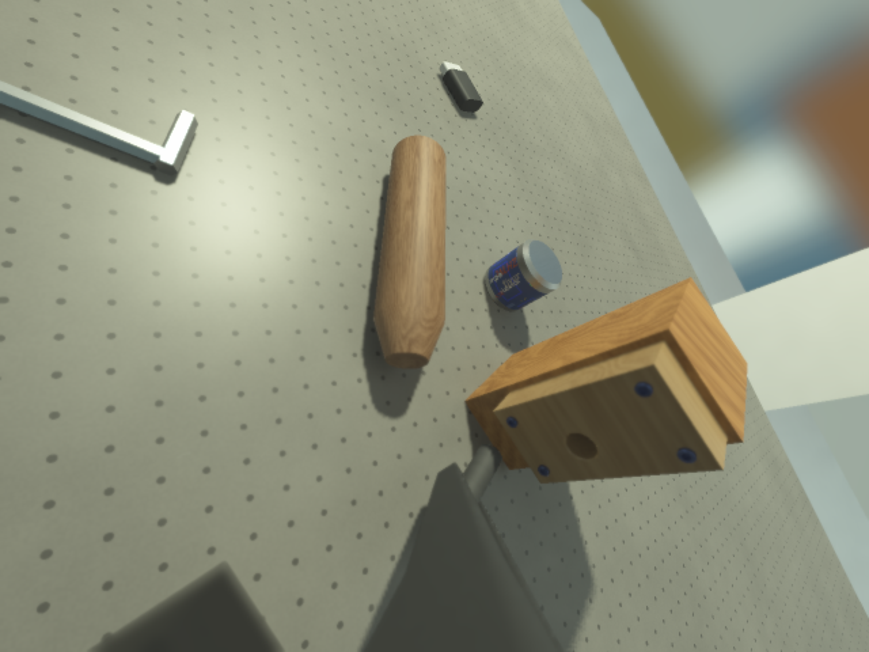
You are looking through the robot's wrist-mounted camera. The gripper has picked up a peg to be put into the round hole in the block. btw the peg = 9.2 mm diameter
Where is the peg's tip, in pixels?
(492, 451)
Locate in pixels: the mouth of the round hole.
(580, 447)
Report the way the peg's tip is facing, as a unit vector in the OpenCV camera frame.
[0.54, -0.50, 0.68]
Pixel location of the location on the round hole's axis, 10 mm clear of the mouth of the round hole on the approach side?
(568, 468)
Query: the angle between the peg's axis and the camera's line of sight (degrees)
56 deg
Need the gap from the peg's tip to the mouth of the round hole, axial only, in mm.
3.6 mm
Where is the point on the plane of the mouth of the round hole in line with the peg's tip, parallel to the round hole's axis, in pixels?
(496, 445)
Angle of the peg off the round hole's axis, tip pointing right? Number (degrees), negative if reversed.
-6
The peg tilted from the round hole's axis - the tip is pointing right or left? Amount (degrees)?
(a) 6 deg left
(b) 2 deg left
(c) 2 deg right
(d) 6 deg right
a
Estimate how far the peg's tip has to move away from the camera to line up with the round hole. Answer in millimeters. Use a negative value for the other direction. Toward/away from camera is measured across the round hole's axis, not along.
-24.7
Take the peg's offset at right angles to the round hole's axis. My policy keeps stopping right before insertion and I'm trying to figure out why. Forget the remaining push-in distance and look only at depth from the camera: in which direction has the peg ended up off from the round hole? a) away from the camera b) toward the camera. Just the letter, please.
a
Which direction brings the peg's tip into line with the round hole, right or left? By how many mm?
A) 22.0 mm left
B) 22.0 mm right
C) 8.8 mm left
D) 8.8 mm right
B
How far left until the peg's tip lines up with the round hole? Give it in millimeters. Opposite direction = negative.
-22.0
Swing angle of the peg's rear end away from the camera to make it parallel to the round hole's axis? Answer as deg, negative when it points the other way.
-3
